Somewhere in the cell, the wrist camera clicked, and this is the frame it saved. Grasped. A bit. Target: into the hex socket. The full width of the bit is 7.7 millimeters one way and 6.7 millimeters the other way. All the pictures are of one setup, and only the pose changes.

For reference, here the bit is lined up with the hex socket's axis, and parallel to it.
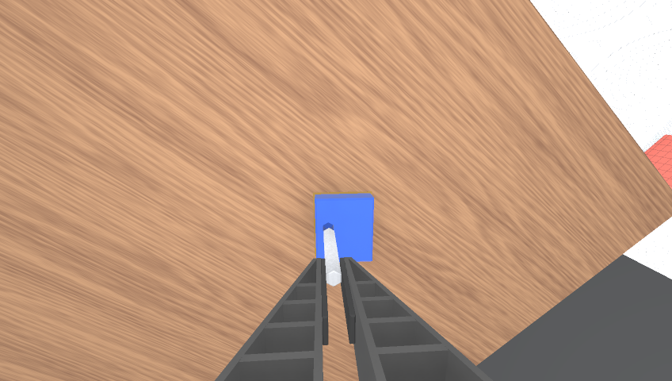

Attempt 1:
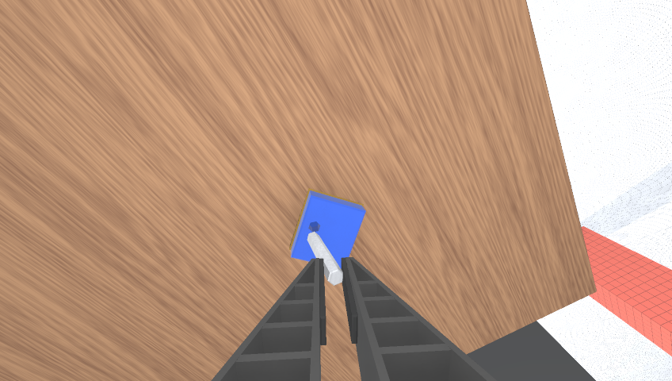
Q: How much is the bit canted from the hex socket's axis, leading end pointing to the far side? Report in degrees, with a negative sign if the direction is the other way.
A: 3

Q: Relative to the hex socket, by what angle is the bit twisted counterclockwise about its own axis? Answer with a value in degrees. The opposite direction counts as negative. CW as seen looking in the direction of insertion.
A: 4

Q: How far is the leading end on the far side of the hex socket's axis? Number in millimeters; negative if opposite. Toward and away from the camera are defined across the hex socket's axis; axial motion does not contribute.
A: 2

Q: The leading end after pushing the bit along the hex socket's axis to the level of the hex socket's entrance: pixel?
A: (312, 230)

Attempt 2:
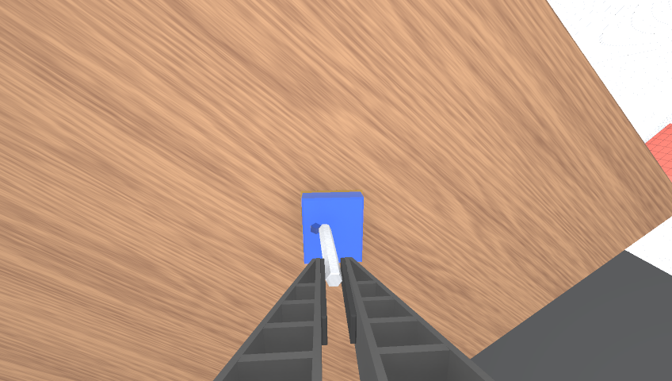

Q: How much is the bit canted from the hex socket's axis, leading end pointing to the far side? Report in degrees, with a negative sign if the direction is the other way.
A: -1

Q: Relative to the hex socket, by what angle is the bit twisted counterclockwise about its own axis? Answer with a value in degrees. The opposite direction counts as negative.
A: 24

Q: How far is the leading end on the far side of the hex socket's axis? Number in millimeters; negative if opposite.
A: -1

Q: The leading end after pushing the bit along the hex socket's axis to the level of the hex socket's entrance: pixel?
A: (324, 226)

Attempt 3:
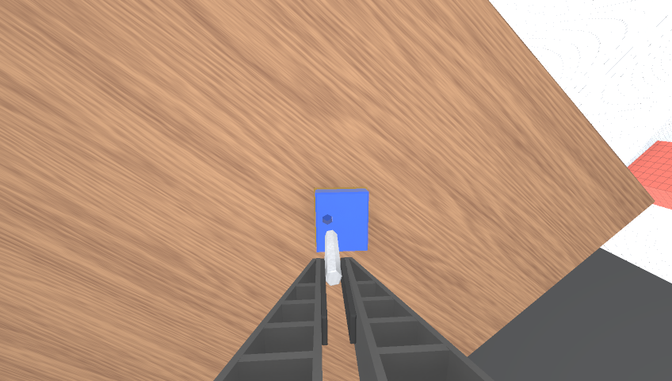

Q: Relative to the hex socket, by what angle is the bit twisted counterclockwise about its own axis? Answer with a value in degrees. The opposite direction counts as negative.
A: -19

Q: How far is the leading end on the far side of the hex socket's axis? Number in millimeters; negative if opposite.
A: 2

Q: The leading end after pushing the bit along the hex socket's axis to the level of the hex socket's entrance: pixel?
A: (329, 222)

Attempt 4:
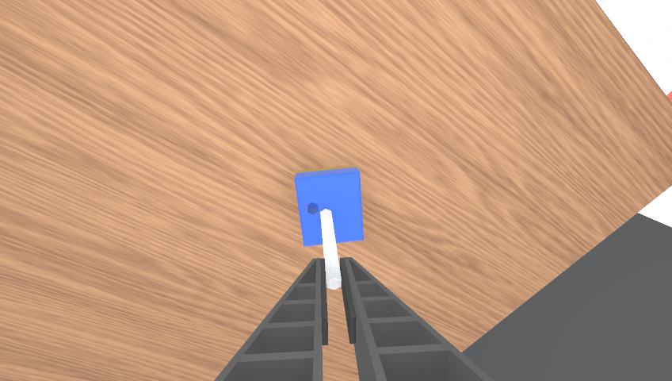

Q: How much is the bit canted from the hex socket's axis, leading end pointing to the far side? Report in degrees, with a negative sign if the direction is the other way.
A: -15

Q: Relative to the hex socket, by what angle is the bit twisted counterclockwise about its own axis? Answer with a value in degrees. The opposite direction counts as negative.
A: 0

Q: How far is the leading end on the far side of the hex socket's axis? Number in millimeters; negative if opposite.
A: 3

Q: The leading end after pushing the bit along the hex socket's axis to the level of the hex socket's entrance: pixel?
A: (325, 212)

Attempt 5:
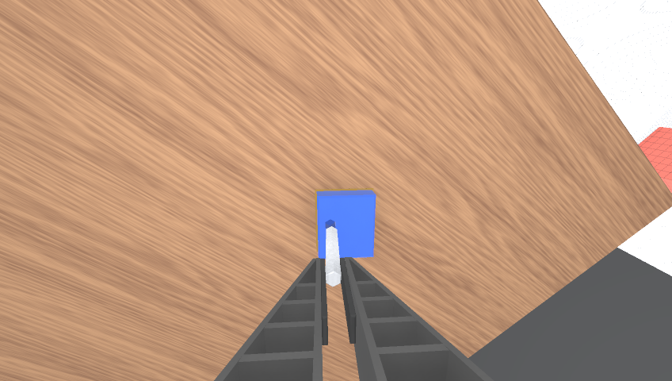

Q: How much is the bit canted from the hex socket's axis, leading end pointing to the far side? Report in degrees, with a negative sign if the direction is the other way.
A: 1

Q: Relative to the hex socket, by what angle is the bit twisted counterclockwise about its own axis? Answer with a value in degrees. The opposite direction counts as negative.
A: -4

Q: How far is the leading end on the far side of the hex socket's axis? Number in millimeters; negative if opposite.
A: 0

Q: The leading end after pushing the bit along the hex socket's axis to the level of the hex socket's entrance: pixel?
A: (330, 224)

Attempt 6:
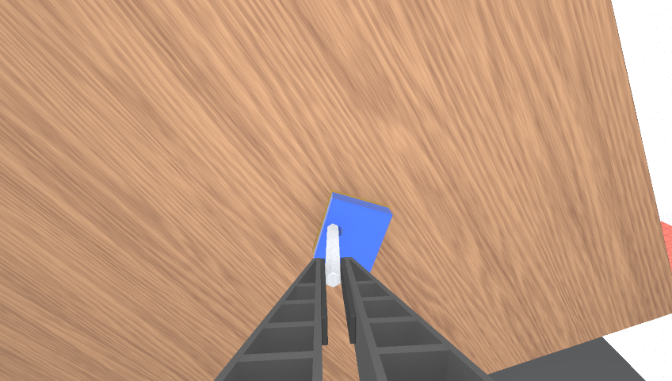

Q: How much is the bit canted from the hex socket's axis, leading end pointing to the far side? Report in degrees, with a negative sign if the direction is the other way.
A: 0

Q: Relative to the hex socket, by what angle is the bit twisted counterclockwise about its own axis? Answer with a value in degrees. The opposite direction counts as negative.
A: 22

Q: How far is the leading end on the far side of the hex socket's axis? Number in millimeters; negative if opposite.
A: -2

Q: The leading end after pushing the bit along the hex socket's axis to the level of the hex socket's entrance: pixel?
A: (333, 228)

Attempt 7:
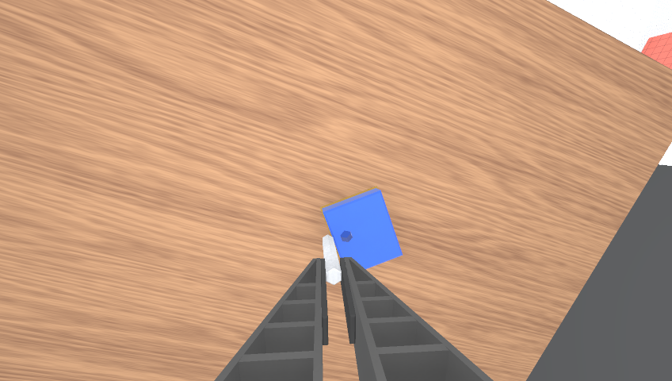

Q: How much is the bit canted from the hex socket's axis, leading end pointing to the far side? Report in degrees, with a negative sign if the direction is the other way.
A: 0

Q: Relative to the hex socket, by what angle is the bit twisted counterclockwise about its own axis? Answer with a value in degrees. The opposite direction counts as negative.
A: -19

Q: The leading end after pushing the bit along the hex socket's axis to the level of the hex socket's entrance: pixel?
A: (327, 240)
